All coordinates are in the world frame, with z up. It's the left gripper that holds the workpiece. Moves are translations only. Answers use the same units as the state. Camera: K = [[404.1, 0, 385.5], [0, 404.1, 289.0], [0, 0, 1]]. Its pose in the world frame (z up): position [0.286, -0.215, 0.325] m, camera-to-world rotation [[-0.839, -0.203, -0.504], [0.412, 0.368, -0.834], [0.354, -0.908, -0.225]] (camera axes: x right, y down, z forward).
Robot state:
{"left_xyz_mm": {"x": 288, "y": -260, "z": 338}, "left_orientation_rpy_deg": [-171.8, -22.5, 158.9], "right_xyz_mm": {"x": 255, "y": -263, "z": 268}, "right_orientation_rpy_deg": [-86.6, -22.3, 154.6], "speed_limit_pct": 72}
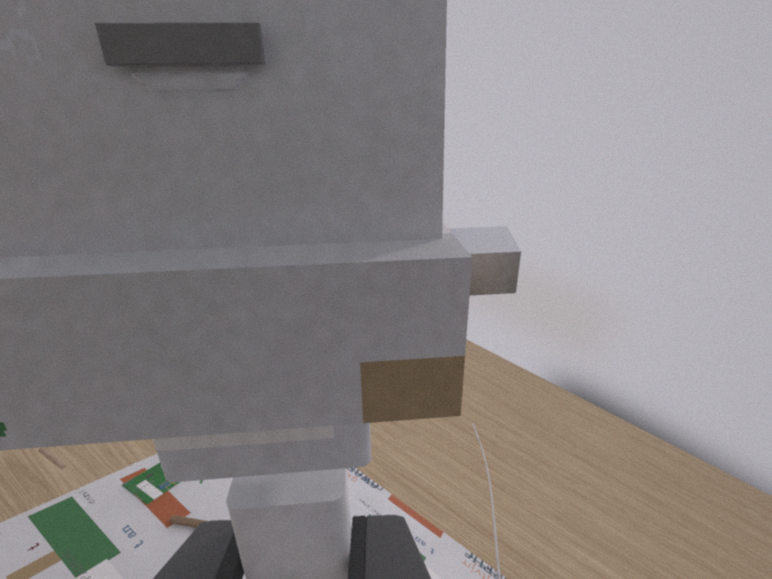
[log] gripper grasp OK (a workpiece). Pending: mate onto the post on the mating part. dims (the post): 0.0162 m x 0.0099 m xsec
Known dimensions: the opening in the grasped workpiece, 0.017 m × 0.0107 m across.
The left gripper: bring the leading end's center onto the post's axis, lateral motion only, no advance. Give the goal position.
{"x": 288, "y": -260, "z": 338}
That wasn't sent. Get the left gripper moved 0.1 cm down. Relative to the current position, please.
{"x": 0, "y": 0, "z": -1}
